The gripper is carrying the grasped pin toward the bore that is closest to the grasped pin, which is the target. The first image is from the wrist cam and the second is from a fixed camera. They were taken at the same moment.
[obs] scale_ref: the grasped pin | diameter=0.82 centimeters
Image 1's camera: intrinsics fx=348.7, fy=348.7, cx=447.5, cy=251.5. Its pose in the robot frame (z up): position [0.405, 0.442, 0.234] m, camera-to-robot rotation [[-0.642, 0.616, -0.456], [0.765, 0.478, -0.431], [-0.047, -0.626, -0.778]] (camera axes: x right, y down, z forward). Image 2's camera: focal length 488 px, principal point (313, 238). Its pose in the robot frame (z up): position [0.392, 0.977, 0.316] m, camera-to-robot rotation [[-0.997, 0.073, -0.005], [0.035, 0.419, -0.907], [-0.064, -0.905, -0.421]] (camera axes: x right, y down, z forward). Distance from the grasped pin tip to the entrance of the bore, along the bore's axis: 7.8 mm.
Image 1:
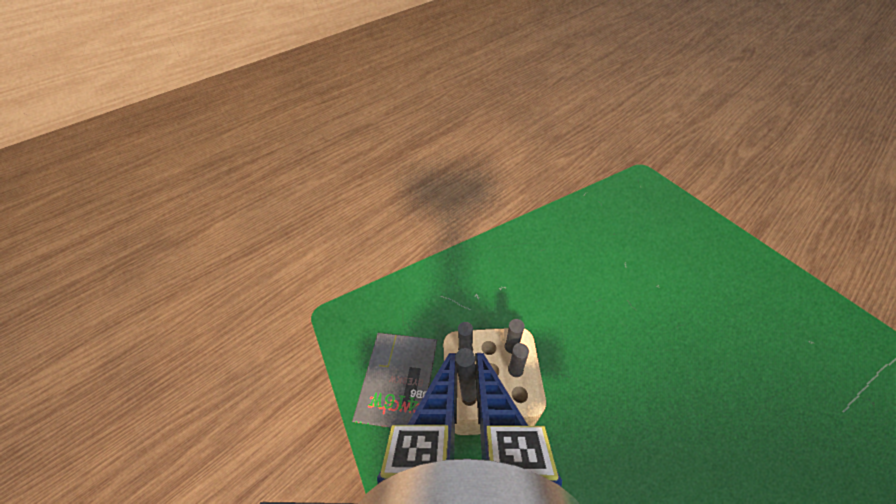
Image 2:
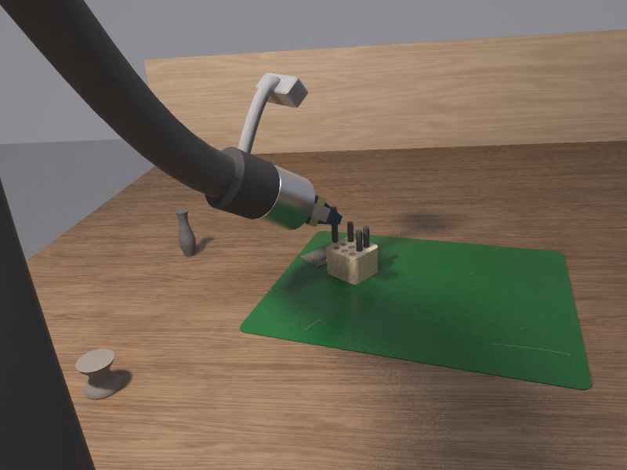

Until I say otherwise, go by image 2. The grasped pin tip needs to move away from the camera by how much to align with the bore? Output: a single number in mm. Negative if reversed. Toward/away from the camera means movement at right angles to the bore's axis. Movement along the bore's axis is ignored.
1.0

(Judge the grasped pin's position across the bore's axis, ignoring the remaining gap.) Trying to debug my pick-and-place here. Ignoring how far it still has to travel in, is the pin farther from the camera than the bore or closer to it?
Closer

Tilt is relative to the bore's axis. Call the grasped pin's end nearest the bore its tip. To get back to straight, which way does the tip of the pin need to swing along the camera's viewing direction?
Away from the camera

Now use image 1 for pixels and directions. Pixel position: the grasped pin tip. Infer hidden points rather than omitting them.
(469, 395)

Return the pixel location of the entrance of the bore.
(469, 397)

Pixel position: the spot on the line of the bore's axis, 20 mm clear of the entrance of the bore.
(469, 385)

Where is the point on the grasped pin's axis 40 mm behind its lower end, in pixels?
(465, 365)

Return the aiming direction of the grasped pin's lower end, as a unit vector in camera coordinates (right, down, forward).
[0.08, 0.64, 0.76]

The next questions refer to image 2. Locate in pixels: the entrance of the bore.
(336, 247)

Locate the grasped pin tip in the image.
(335, 242)

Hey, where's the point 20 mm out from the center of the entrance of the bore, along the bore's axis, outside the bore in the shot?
(335, 234)

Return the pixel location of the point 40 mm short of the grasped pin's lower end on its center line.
(333, 213)

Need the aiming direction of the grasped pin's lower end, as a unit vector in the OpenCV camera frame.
[0.07, 0.92, 0.38]

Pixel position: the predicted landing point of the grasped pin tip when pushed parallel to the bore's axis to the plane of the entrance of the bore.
(335, 248)

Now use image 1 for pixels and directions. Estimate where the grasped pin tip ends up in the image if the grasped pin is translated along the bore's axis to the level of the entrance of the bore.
(469, 400)

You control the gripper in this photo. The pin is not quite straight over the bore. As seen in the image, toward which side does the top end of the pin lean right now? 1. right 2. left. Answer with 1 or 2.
2
